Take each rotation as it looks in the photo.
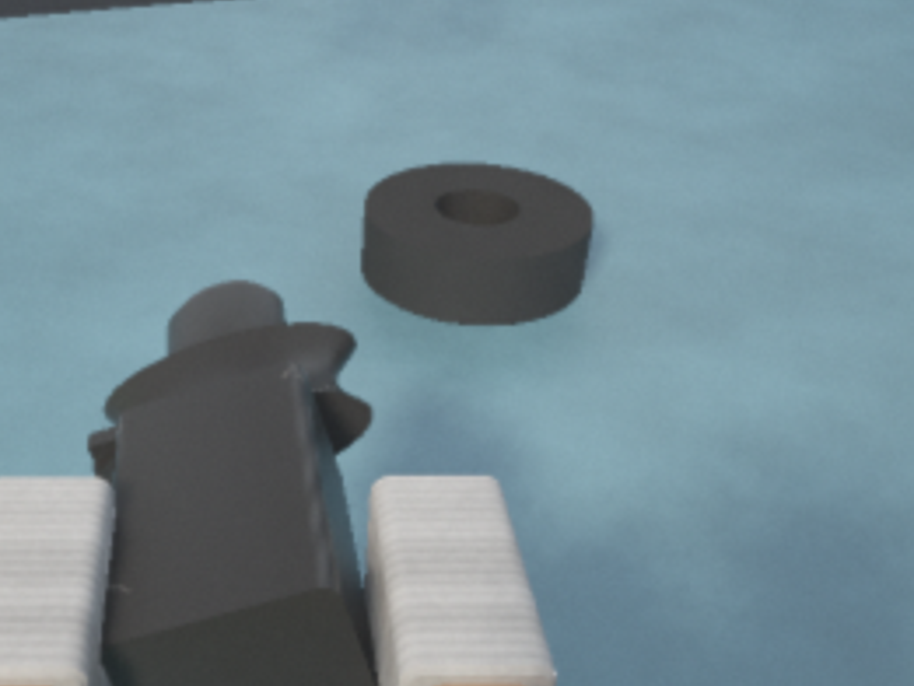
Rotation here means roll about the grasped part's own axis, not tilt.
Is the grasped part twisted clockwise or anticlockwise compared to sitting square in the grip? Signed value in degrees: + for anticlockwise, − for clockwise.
+18
